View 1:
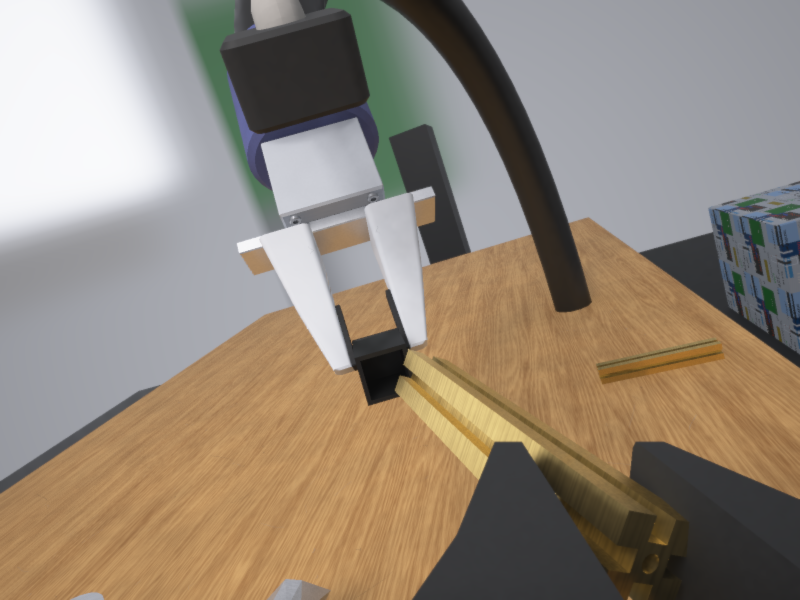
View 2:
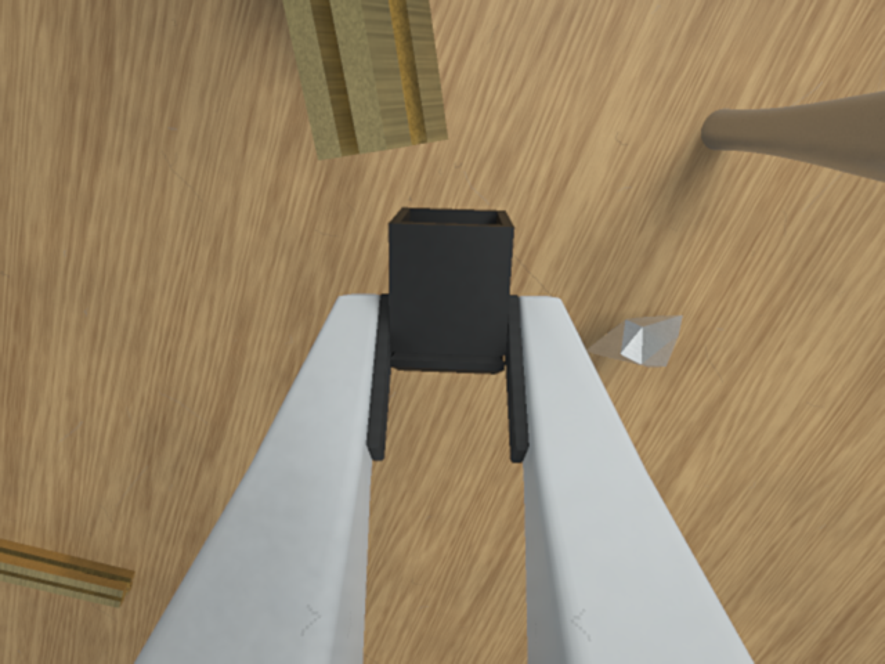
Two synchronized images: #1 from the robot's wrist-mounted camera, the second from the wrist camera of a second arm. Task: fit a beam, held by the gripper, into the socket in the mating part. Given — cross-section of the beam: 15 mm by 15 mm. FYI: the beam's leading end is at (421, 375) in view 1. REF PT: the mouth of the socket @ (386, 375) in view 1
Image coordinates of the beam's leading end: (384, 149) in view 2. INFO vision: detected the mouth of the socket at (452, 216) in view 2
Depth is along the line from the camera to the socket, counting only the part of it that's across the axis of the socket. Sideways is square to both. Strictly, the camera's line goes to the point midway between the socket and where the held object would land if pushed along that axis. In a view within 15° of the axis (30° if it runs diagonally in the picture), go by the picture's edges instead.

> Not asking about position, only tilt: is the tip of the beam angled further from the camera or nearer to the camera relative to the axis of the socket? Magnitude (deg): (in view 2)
nearer, 1 degree
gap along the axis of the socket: 10 mm
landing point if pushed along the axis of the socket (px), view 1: (416, 366)

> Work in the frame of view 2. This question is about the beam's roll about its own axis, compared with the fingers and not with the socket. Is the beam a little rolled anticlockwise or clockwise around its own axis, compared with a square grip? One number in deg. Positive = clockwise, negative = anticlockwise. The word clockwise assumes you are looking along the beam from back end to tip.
20

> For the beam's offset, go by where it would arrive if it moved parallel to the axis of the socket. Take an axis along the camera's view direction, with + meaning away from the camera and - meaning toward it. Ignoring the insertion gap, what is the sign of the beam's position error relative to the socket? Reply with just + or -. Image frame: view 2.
+

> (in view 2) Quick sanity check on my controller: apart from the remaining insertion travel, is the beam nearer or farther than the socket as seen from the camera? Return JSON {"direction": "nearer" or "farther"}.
{"direction": "farther"}
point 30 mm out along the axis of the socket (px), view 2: (459, 9)

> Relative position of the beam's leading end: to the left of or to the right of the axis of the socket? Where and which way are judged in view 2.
left

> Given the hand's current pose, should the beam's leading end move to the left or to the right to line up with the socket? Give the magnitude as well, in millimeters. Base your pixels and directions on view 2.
right, 11 mm
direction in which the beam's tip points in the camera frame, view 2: [0.15, 0.93, 0.34]

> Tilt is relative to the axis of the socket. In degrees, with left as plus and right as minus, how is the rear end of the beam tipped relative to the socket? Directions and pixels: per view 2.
+10°

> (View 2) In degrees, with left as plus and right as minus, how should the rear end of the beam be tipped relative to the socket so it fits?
-10°
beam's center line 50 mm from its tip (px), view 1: (487, 429)

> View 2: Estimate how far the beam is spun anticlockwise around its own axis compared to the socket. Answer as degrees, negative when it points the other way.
-34
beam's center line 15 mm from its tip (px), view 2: (365, 45)
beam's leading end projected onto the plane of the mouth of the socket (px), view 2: (384, 214)
